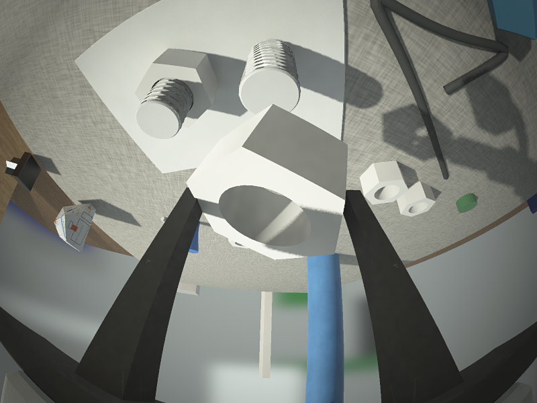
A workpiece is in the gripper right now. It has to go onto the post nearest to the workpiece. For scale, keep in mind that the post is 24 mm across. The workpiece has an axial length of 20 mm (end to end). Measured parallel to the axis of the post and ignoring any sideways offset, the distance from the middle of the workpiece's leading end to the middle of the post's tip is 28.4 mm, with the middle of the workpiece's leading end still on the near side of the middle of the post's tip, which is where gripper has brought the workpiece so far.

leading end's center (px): [283, 169]
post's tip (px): [269, 95]
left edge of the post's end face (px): [241, 96]
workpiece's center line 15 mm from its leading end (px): [269, 204]
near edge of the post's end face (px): [269, 70]
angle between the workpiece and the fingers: 19 degrees
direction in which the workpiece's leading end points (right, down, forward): [0.30, -0.73, 0.61]
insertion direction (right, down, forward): [0.03, -0.87, 0.50]
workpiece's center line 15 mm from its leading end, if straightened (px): [283, 211]
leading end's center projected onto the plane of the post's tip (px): [281, 115]
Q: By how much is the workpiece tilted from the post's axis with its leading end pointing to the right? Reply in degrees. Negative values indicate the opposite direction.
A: 16
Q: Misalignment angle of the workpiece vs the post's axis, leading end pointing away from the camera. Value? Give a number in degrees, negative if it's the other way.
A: 10
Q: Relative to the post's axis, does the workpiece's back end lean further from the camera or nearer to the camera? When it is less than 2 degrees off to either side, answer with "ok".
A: nearer
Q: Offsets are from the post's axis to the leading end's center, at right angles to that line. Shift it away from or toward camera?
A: Toward
